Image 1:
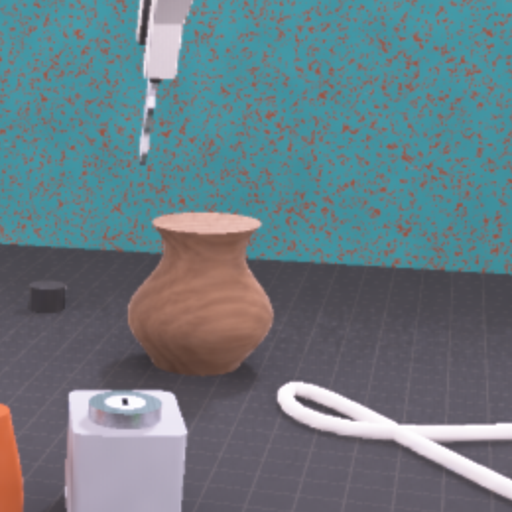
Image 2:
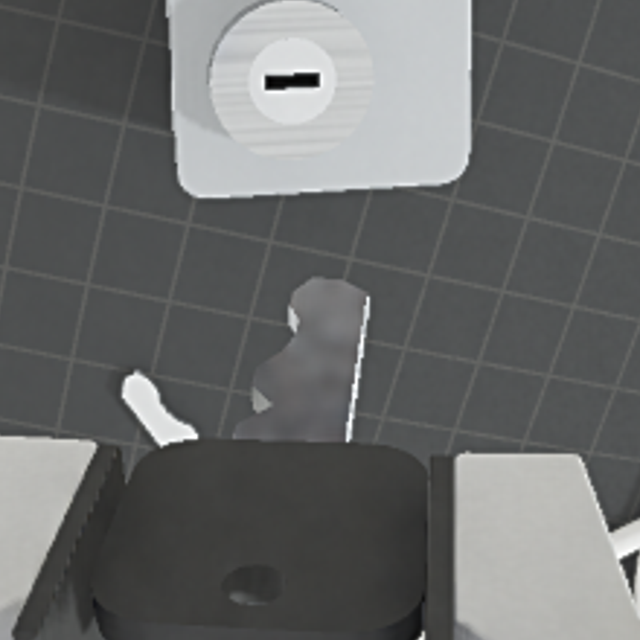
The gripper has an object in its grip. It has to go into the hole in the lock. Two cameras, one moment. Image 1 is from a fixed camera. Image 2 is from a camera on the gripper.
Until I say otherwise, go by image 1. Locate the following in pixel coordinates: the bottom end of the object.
(142, 164)

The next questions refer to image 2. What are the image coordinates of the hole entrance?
(292, 81)

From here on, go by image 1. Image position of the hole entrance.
(125, 402)

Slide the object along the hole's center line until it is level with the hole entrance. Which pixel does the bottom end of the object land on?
(128, 408)

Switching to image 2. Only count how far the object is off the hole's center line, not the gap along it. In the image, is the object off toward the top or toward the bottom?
Bottom

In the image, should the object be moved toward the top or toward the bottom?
Top

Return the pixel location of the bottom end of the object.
(325, 288)

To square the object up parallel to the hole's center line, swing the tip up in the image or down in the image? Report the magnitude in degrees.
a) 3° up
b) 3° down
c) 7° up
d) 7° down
b

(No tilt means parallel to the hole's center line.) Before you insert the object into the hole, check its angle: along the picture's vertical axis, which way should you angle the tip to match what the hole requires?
Down

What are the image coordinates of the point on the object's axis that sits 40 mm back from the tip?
(270, 536)

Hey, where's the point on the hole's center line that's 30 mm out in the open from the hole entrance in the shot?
(316, 126)

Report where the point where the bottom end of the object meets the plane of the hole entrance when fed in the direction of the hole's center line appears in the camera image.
(251, 88)

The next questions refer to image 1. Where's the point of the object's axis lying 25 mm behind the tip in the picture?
(151, 91)

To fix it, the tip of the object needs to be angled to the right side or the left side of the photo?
It needs to be angled to the right side.

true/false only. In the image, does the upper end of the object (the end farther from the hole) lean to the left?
false
